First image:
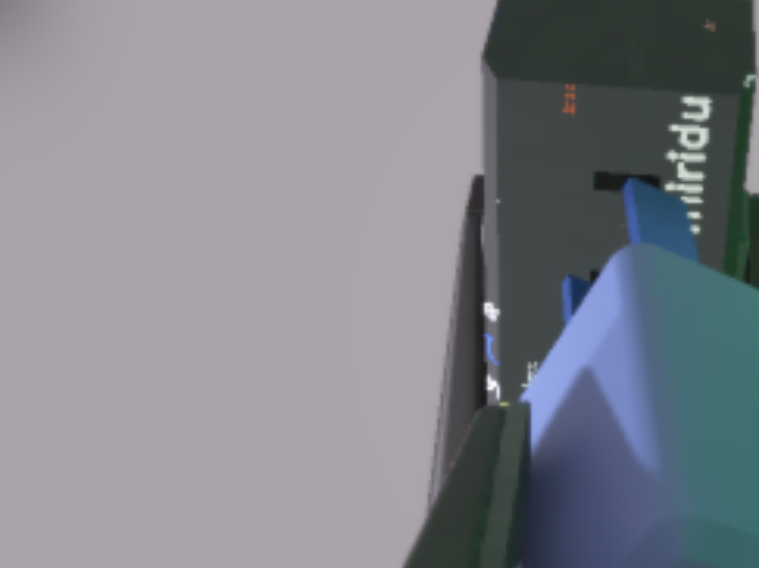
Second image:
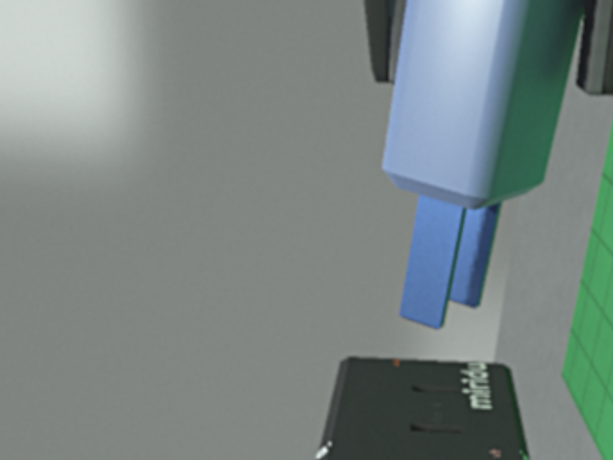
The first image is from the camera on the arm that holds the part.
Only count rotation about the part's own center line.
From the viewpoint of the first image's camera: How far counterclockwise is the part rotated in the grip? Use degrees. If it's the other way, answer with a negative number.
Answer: -27

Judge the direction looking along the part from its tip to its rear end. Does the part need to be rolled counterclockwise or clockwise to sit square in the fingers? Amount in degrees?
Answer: 27° clockwise

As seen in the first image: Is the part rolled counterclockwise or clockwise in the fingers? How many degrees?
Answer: 27° clockwise

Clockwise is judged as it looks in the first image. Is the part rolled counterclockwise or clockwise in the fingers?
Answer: clockwise
